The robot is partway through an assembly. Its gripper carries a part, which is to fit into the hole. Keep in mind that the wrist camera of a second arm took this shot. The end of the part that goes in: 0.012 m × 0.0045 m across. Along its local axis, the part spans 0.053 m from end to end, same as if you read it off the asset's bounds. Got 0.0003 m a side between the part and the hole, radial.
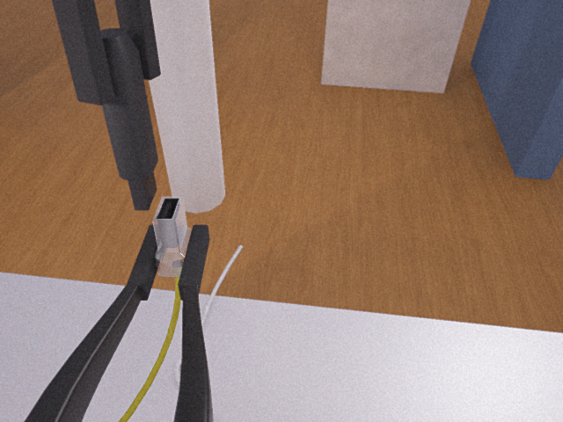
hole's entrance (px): (168, 208)
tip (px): (146, 200)
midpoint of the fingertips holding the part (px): (122, 87)
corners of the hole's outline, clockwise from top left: (164, 198), (179, 198), (172, 219), (156, 219)
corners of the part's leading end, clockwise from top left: (144, 189), (157, 189), (148, 211), (134, 211)
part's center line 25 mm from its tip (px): (131, 130)
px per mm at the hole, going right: 3.1
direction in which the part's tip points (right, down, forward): [0.00, 0.80, 0.60]
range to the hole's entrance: 15.9 cm
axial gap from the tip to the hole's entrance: 0.005 m
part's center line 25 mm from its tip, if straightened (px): (132, 129)
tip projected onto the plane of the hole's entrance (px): (148, 212)
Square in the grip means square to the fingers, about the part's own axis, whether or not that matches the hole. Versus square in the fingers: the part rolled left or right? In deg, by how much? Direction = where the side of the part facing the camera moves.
right, 21 degrees
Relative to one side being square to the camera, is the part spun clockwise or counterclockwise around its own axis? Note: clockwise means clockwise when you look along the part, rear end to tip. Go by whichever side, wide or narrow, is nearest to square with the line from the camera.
clockwise
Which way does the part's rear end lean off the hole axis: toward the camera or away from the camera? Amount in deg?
toward, 2 degrees
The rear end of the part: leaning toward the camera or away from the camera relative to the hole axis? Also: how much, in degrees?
toward, 2 degrees
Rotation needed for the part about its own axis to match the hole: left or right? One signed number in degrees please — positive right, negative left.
1
